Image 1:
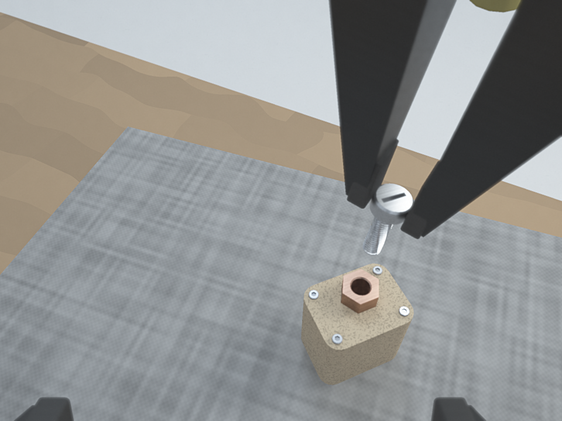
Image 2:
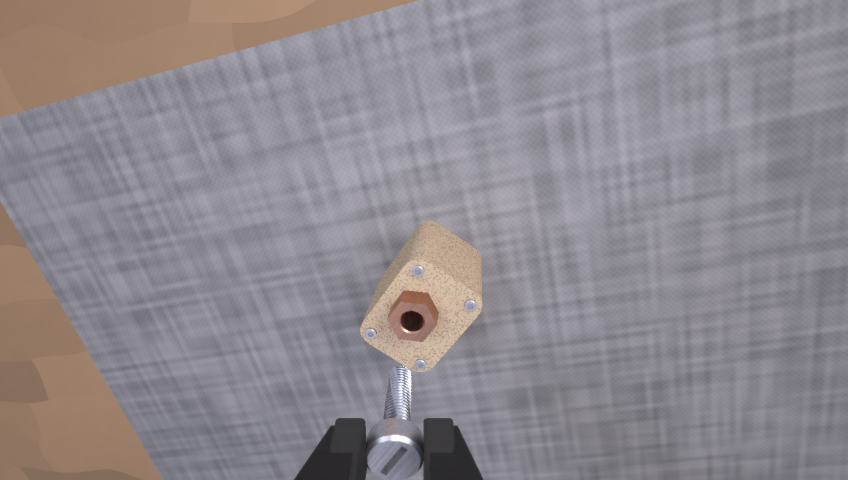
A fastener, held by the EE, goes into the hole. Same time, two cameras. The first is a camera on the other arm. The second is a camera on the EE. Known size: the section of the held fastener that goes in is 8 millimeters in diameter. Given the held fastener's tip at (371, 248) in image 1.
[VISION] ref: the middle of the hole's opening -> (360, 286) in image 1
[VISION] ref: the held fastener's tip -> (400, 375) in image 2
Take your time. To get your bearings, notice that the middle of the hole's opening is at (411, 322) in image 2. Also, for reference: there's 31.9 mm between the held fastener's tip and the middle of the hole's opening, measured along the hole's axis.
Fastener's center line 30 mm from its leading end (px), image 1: (390, 205)
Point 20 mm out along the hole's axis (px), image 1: (366, 263)
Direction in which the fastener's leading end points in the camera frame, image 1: [-0.10, 0.61, 0.79]
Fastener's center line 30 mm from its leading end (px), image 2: (394, 446)
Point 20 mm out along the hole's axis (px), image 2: (404, 353)
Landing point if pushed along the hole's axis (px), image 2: (412, 322)
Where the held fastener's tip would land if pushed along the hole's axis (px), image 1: (361, 286)
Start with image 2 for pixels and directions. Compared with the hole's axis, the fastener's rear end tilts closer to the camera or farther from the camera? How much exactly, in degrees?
Closer, 2.6°
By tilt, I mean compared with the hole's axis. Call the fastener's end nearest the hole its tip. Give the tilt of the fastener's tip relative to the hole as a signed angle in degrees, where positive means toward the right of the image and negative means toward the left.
-5.7°
